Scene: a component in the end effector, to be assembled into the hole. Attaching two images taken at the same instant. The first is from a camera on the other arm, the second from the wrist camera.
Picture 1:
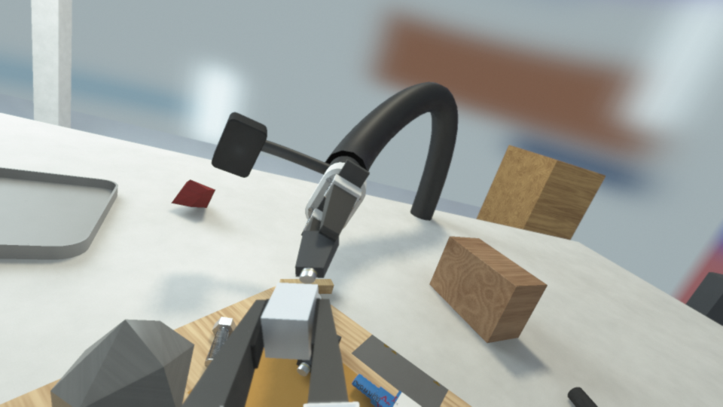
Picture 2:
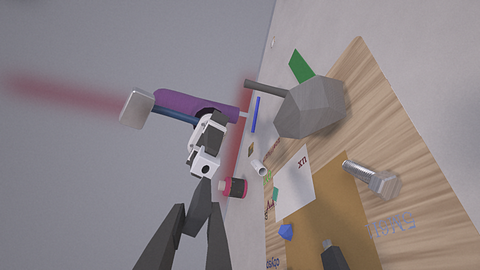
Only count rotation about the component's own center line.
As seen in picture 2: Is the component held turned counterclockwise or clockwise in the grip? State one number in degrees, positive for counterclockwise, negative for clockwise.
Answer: -31
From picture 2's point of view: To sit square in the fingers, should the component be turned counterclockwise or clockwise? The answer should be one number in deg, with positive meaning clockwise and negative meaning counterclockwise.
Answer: -31
